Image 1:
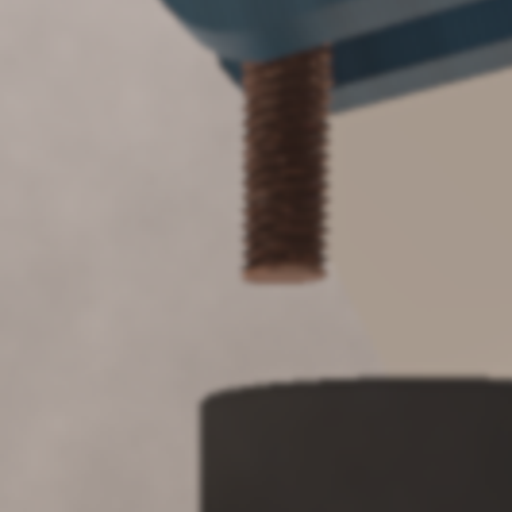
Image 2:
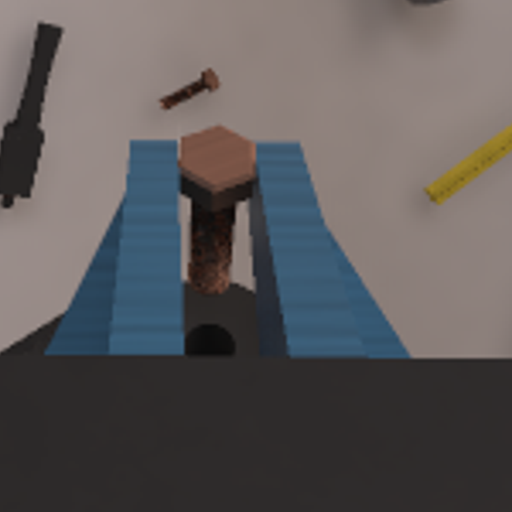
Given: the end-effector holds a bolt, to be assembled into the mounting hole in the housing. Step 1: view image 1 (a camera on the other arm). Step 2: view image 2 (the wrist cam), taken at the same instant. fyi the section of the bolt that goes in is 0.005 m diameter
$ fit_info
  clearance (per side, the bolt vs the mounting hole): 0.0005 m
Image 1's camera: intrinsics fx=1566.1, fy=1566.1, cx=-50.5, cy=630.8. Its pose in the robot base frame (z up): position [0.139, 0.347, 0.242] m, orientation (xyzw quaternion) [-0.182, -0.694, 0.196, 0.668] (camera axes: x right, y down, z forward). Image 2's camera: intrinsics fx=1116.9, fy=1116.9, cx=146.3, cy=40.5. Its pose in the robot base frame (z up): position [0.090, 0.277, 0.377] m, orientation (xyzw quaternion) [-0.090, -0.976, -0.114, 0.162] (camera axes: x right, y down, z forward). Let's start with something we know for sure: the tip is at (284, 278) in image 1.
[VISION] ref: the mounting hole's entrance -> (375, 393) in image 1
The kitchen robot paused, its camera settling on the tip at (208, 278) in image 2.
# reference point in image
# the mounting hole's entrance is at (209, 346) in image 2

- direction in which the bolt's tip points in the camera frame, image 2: [0.00, 0.70, 0.71]
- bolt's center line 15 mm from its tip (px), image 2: (214, 200)
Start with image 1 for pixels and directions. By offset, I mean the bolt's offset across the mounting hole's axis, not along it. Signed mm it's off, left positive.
5 mm
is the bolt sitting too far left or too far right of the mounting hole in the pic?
too far left
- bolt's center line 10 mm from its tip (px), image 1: (286, 96)
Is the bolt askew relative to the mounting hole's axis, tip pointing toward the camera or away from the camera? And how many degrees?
0 degrees
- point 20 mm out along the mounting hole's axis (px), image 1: (380, 22)
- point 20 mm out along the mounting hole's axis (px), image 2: (216, 248)
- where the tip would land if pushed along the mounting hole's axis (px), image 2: (206, 308)
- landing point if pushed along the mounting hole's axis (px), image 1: (283, 397)
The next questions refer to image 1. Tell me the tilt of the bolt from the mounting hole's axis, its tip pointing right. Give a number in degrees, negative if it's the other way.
0
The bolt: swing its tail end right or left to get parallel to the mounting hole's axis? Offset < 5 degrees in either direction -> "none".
none
